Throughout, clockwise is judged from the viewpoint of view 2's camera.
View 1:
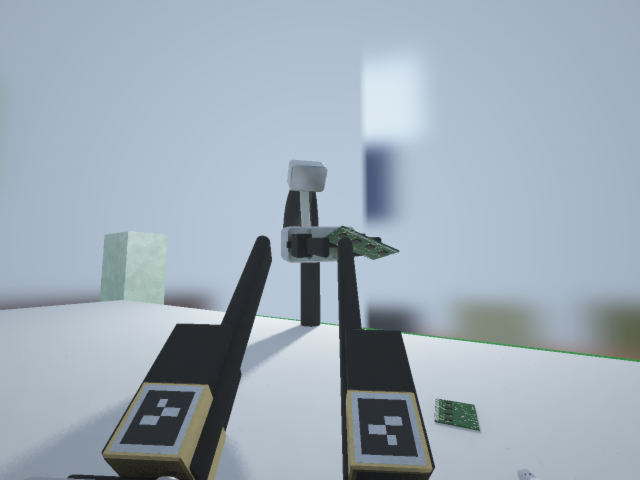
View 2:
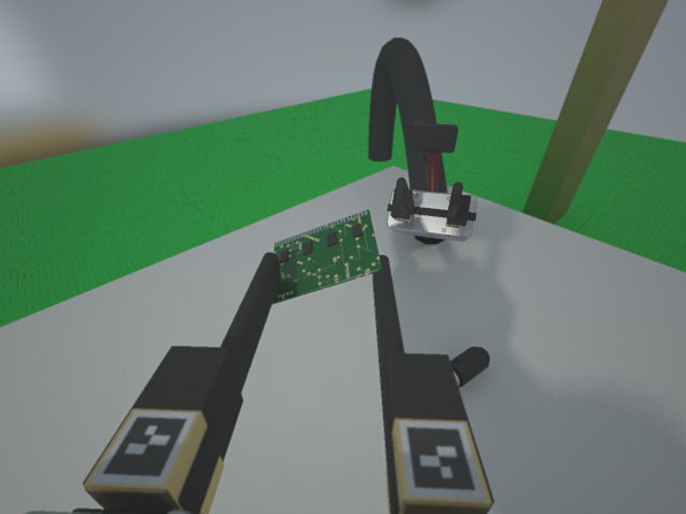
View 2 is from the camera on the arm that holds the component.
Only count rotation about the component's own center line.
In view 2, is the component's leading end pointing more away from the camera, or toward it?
away
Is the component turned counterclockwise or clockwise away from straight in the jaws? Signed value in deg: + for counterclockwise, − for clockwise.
21
